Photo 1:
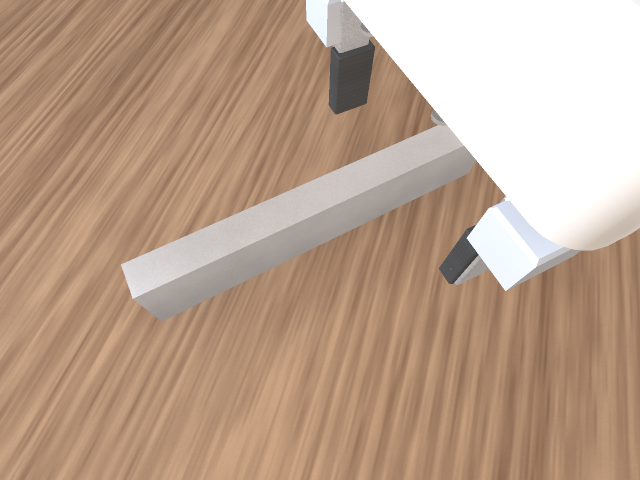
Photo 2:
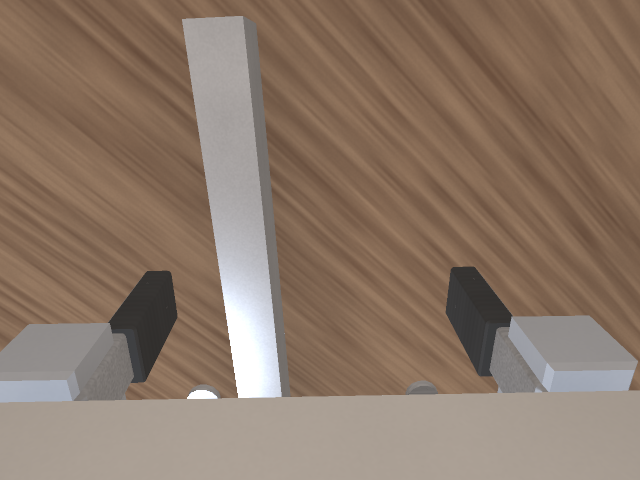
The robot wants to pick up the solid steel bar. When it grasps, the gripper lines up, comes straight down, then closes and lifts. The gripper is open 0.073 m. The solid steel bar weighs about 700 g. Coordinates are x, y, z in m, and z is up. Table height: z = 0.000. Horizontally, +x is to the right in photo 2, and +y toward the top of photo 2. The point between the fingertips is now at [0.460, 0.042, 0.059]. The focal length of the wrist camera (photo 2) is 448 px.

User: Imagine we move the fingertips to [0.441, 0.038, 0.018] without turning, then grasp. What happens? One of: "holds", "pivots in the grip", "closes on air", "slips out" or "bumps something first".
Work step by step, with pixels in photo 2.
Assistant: Open fingertips: [153, 249] and [360, 246]
Their height above the table: 0.018 m
Way in: clear.
The fingers overlap it by 0.014 m from their tips.
Width at the pads: 0.015 m
Once gripped, the pads press on it head-on.
Weight: about 700 g
Center of mass: [253, 282], 0.015 m horizontally from the middle of where it's gripped
The pads can hold that.
Answer: holds

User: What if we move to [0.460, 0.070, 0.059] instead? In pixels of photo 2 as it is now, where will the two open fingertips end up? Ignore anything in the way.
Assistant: [160, 194] and [459, 191]

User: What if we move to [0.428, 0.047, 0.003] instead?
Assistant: [129, 210] and [324, 208]

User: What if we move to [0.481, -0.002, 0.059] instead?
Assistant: [263, 419] and [500, 414]

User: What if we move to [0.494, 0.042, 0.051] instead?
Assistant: [304, 280] and [559, 277]
